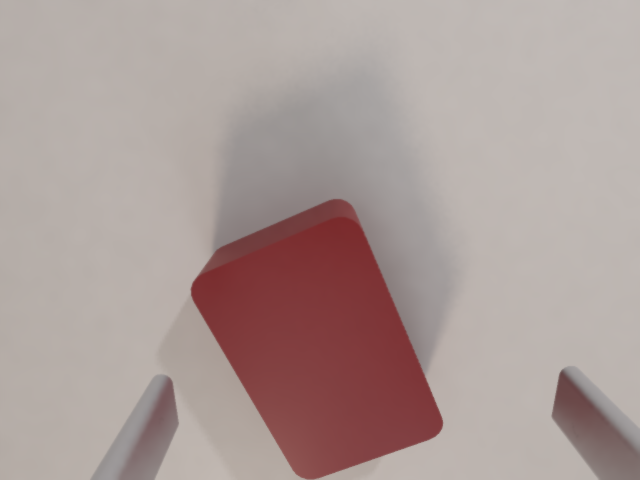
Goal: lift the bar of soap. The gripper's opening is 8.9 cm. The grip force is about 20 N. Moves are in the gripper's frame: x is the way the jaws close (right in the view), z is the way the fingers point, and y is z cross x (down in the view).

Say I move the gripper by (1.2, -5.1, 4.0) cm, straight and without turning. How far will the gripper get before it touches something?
All the way

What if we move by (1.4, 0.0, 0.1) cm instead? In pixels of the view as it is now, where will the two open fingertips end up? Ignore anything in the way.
(235, 396) and (607, 388)

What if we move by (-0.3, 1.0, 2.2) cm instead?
(195, 381) and (498, 375)

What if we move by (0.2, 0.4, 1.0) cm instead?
(197, 386) and (536, 379)

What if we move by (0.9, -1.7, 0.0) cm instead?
(206, 336) and (604, 328)
